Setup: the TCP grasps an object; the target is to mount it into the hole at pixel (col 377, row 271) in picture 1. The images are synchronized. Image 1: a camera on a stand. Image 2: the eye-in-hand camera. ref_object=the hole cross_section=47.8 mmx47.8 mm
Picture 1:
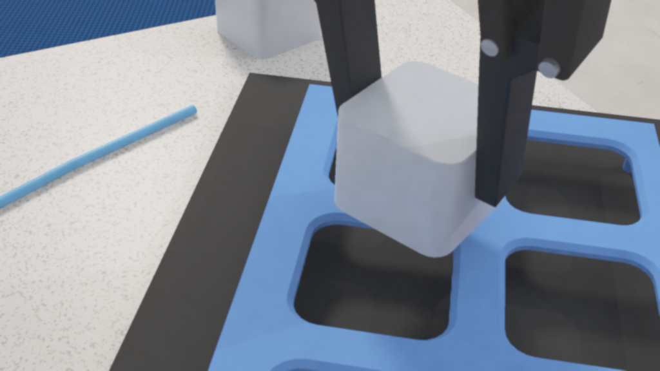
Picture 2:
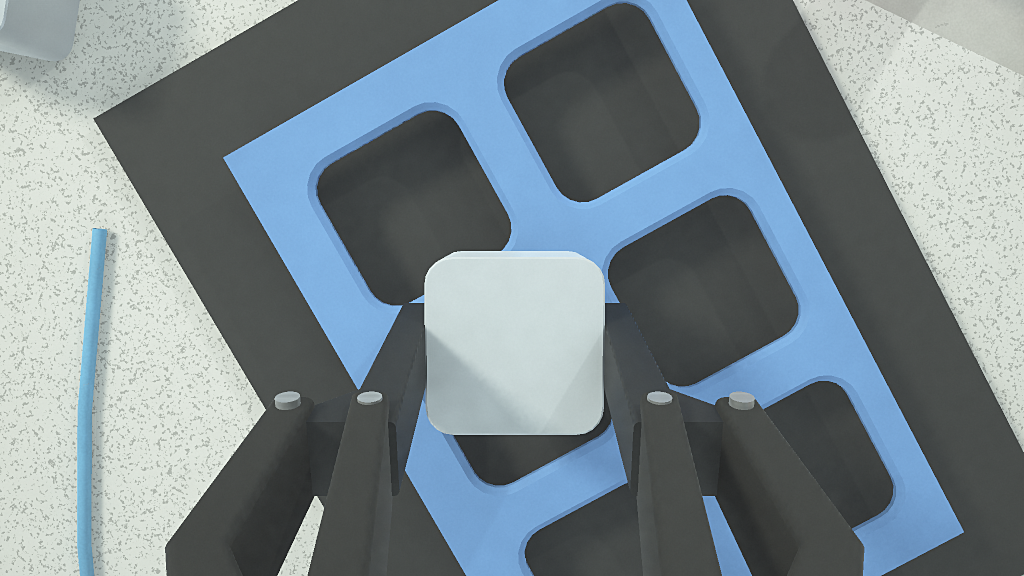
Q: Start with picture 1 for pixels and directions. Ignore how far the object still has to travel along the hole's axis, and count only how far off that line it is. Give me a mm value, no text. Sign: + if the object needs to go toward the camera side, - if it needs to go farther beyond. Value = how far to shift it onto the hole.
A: 20.3

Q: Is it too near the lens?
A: No

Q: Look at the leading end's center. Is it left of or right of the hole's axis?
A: right

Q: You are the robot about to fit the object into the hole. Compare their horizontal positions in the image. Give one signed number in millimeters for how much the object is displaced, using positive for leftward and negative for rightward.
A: -10.8 mm

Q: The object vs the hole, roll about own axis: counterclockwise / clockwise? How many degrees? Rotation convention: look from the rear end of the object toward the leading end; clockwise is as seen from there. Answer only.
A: clockwise, 29°
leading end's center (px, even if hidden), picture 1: [419, 198]
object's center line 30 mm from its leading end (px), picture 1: [429, 122]
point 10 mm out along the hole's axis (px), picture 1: [379, 248]
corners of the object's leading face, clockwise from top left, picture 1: [328, 203], [402, 144], [508, 194], [438, 263]
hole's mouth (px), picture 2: [518, 395]
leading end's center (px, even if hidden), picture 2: [514, 327]
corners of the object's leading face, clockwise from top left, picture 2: [439, 252], [589, 252], [588, 400], [440, 400]
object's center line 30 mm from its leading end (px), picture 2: [514, 343]
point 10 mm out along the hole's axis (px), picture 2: [518, 403]
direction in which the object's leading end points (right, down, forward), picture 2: [0.00, -0.09, 1.00]
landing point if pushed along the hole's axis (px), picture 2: [514, 320]
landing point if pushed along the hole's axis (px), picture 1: [414, 232]

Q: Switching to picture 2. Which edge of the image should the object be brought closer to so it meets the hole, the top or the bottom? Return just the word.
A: bottom
